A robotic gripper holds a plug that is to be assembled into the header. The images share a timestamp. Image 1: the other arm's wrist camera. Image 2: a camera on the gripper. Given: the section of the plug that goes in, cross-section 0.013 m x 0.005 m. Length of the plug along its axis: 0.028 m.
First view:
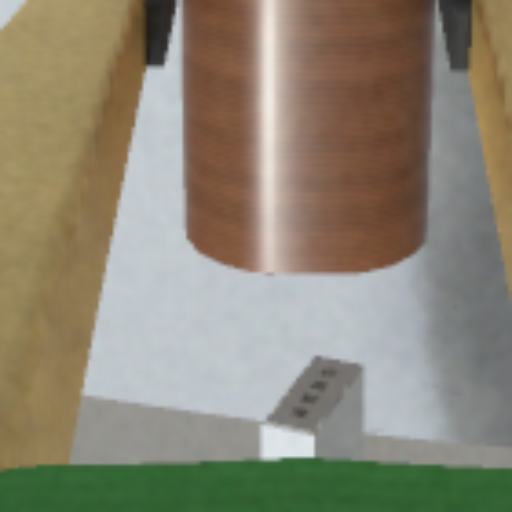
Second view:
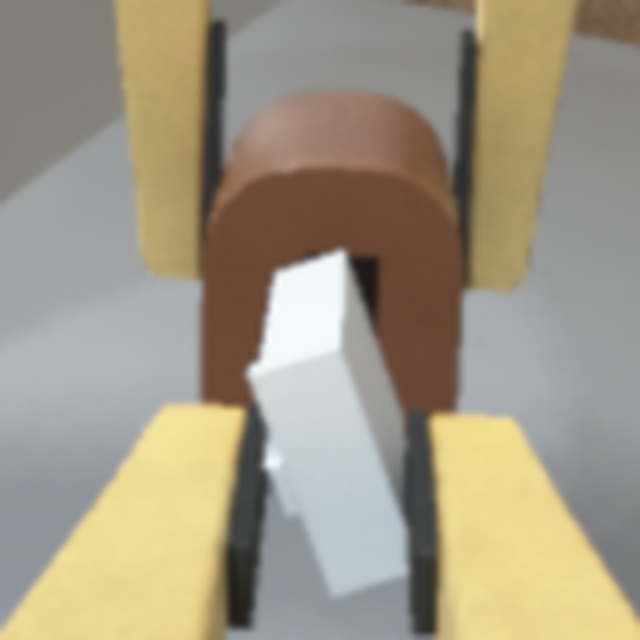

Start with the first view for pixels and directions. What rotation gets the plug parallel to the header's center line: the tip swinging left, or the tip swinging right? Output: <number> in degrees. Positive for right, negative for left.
0
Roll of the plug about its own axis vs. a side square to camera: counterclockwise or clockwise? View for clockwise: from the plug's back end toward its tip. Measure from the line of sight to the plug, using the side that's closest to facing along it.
counterclockwise
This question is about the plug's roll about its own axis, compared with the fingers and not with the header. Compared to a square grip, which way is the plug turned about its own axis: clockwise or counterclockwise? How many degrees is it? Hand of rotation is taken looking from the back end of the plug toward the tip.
21° counterclockwise
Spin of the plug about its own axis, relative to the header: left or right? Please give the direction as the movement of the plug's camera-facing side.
left
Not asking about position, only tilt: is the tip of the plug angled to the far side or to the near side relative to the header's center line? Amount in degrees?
1° to the far side
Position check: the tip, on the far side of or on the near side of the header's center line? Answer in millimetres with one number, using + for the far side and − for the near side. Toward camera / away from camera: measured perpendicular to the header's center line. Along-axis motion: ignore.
-4.7
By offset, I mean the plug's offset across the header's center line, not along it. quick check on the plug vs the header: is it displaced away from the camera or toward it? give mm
toward the camera, 4.7 mm
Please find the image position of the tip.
[314, 392]
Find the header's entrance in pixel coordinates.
[314, 199]
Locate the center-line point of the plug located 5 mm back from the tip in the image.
[314, 436]
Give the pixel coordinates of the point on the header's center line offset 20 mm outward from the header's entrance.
[313, 384]
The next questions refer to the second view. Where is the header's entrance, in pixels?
[340, 340]
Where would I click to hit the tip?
[340, 346]
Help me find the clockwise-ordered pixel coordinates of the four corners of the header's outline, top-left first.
[306, 254], [380, 257], [373, 424], [301, 421]
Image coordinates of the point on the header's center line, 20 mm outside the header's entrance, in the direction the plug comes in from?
[337, 419]
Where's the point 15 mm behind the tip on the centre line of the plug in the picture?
[338, 408]
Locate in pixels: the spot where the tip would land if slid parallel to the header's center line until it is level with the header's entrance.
[342, 283]
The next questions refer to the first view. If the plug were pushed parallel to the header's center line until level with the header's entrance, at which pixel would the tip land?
[315, 223]
